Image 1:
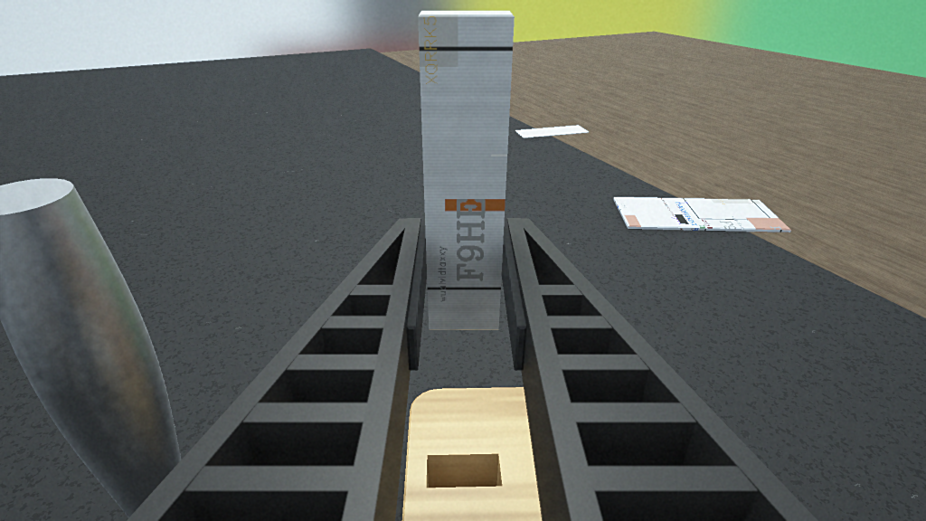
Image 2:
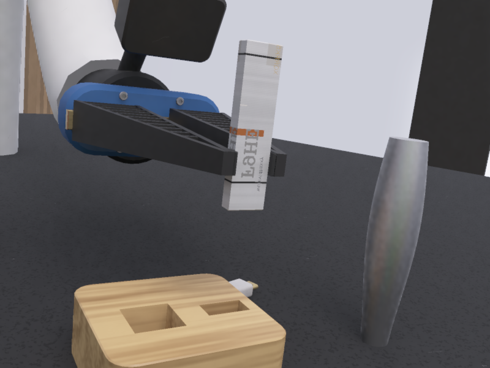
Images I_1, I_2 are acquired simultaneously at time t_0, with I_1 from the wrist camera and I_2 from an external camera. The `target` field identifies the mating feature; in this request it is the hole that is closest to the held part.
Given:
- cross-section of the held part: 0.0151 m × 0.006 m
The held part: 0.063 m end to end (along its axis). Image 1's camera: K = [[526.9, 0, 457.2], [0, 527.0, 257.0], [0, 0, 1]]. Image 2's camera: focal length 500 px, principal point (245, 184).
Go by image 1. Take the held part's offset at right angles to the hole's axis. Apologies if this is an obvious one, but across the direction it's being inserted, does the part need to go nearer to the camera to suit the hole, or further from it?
nearer
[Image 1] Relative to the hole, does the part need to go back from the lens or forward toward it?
Forward toward the lens, 5 mm.
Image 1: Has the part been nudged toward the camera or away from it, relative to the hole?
Away from it
